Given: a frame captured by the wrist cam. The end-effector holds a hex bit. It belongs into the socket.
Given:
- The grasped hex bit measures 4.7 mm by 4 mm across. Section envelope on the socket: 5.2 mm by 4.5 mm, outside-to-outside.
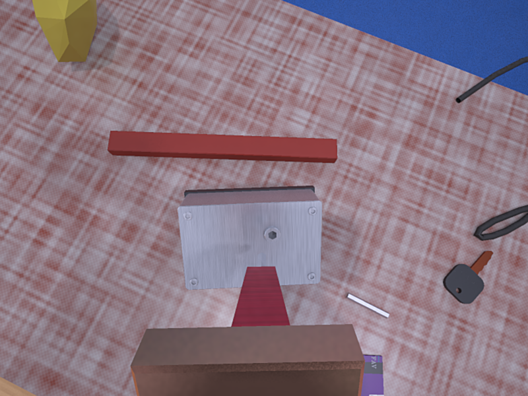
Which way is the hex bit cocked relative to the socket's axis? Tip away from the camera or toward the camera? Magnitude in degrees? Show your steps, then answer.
Tip at [262, 256]
10 mm back along its center line: [261, 264]
If it were straight, that would be at [262, 265]
The difference has a component of 1.7 px toward the camera
At about 1.94 px/mm, that's 1.7 / 1.94 = 0.9 mm
Its back end leans asin(0.9 / 10) = 5° that way, so its tip points away from the camera
So: Away, 5 degrees

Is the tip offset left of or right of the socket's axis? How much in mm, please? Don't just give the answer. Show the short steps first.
Tip at [262, 256], socket at [272, 235]
Gap along the axis ≈ 19.5 mm
Pushed straight in, it lands at [260, 241]
Its miss has a component of 12.8 px left
Scale that way ≈ 1.82 px/mm
Offset = 12.8 / 1.82 = 7.0 mm
So: Left, 7.0 mm

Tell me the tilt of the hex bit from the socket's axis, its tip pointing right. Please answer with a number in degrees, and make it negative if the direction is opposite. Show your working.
Tip at [262, 256]
10 mm back along its center line: [261, 264]
If it were straight, that would be at [262, 265]
The difference has a component of 1.0 px left
At about 2.14 px/mm, that's 1.0 / 2.14 = 0.5 mm
Its back end leans asin(0.5 / 10) = 3° that way, so its tip points right
So: +3

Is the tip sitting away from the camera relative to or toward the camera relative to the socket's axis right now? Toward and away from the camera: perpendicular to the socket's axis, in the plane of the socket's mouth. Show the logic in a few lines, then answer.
Tip at [262, 256], socket at [272, 235]
Gap along the axis ≈ 19.5 mm
Pushed straight in, it lands at [260, 241]
Its miss has a component of 4.1 px away from the camera
Scale that way ≈ 1.69 px/mm
Offset = 4.1 / 1.69 = 2.4 mm
So: Away

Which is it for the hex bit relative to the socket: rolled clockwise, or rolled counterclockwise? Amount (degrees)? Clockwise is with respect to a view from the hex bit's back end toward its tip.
Hard to tell from this view: somewhere between 16 degrees clockwise and 14 degrees counterclockwise. A closer look or another angle would help.

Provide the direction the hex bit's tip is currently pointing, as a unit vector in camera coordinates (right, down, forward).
[0.01, -0.19, 0.98]

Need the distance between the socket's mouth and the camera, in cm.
18.7 cm

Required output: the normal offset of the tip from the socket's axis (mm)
7.5 mm
